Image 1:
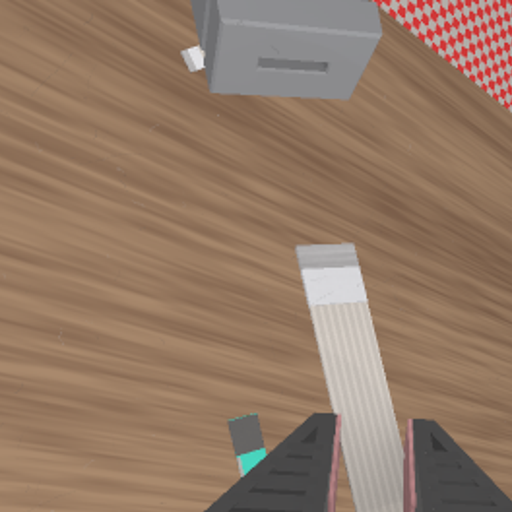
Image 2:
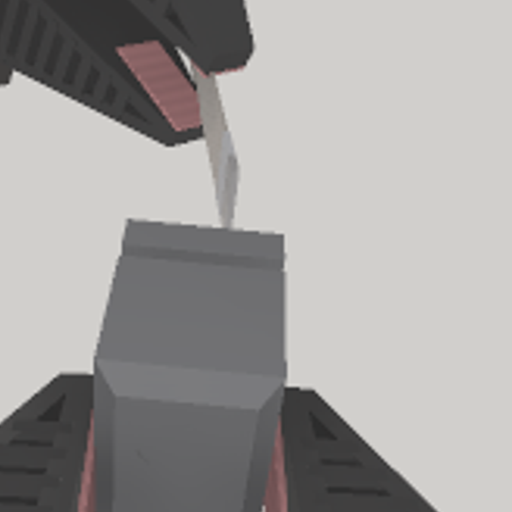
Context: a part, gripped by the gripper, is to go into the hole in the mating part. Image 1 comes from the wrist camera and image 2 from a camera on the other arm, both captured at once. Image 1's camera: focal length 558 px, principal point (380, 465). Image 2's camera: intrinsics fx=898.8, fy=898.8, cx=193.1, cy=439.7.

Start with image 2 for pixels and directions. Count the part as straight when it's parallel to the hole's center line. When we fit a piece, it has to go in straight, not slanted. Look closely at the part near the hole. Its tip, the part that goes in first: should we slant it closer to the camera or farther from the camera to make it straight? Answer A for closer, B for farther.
A
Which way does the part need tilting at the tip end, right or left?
Left
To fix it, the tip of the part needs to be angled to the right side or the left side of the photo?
It needs to be angled to the left side.
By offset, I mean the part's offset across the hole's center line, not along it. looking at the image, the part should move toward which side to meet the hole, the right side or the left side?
the left side
